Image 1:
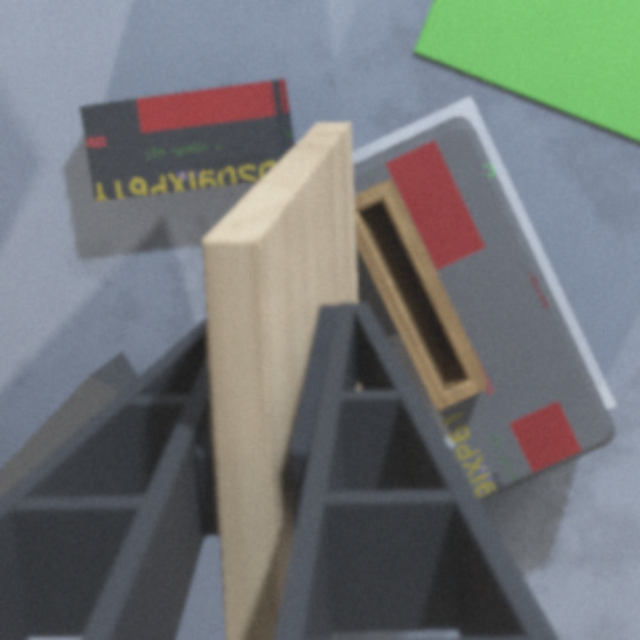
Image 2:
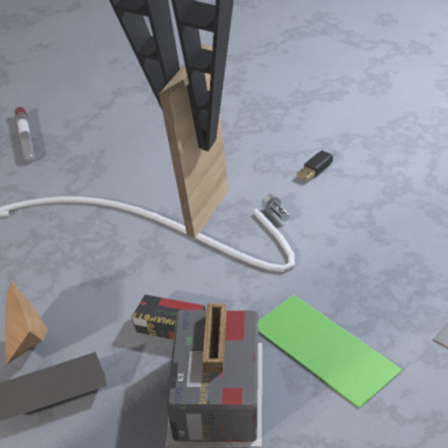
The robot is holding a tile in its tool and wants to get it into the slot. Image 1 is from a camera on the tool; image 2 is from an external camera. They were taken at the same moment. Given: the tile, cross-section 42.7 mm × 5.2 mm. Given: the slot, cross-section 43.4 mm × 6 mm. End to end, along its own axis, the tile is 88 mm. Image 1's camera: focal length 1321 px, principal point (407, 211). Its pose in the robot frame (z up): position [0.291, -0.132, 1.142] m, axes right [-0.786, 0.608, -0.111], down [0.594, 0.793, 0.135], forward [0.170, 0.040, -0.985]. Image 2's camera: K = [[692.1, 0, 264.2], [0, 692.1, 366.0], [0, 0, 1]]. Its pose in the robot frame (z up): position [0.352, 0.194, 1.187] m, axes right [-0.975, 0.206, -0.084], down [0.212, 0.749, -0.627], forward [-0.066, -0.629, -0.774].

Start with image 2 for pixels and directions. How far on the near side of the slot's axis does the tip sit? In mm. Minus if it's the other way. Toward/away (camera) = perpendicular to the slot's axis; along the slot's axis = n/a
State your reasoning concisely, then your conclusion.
Tip at (208, 212), slot at (214, 331)
Gap along the axis ≈ 77.1 mm
Pushed straight in, it lands at (214, 307)
Its miss has a component of 24.0 px to the far side
Scale that way ≈ 1.14 px/mm
Offset = 24.0 / 1.14 = 21.1 mm
Answer: -21.1
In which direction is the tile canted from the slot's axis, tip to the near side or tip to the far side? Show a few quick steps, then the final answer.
Tip at (208, 212)
50 mm back along its center line: (196, 138)
If it were straight, that would be at (203, 133)
The difference has a component of 3.6 px to the near side
At about 1.12 px/mm, that's 3.6 / 1.12 = 3.2 mm
Its rear end leans asin(3.2 / 50) = 4° that way, so its tip points to the far side
Answer: far side
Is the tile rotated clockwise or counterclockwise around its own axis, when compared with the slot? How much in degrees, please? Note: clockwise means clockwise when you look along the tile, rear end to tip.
24° clockwise
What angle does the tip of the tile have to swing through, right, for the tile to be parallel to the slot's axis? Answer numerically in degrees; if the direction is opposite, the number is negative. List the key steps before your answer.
Tip at (208, 212)
50 mm back along its center line: (196, 138)
If it were straight, that would be at (203, 133)
The difference has a component of 6.6 px left
At about 1.98 px/mm, that's 6.6 / 1.98 = 3.3 mm
Its rear end leans asin(3.3 / 50) = 4° that way, so its tip points right
Answer: -4
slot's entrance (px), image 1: (413, 297)
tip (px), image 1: (339, 258)
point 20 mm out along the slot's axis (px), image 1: (411, 313)
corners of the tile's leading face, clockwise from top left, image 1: (317, 122), (351, 121), (361, 388), (328, 388)
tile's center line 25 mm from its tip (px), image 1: (321, 297)
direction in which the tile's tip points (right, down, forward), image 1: [0.05, -0.18, 0.98]
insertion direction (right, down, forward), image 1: [0.03, -0.10, 1.00]
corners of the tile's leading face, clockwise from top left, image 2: (220, 187), (228, 189), (195, 238), (186, 236)
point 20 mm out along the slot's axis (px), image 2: (213, 309)
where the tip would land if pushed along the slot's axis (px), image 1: (367, 211)
